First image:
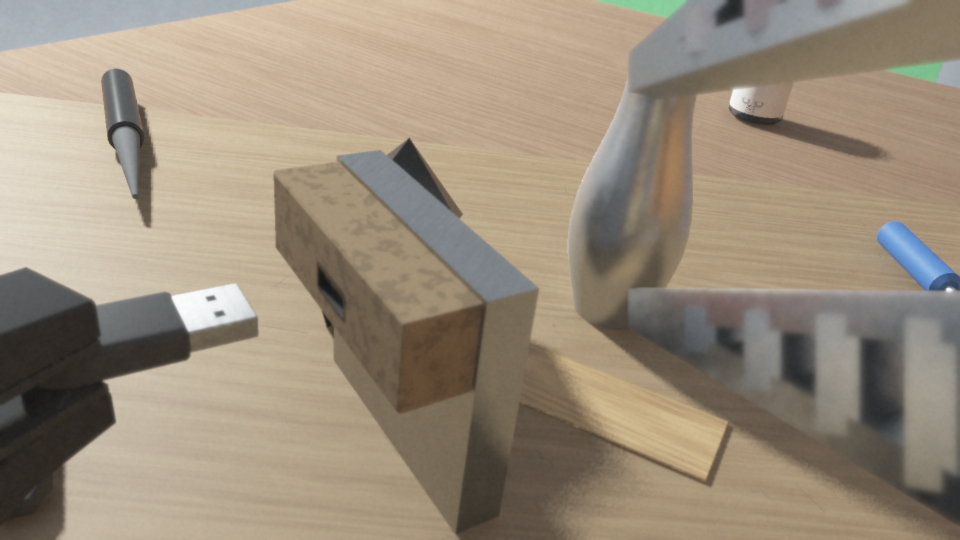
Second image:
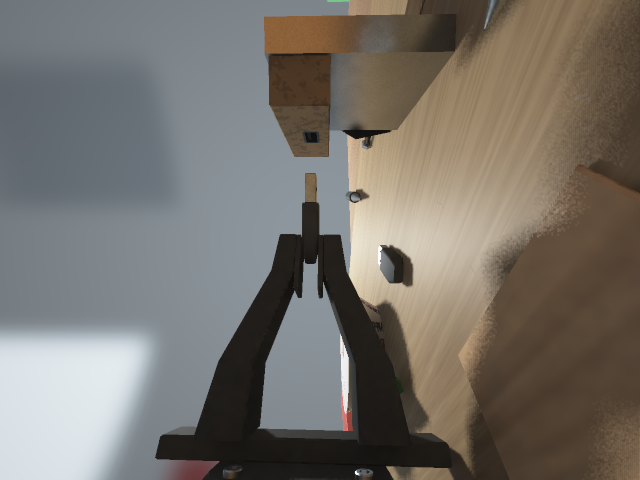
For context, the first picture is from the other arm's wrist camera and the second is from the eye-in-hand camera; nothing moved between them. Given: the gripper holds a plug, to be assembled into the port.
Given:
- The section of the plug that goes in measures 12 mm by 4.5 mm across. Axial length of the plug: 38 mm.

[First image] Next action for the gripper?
It's lined up and straight, so push it straight in.
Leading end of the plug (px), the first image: (247, 309)
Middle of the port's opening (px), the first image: (330, 291)
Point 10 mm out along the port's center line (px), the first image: (280, 302)
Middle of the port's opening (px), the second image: (311, 137)
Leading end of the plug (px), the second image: (311, 175)
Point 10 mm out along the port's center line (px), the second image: (311, 161)
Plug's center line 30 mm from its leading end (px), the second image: (311, 245)
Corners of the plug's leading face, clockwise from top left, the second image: (304, 172), (315, 172), (317, 178), (307, 178)
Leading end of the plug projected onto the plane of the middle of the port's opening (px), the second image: (311, 137)
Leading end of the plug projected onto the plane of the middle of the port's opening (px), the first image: (330, 291)
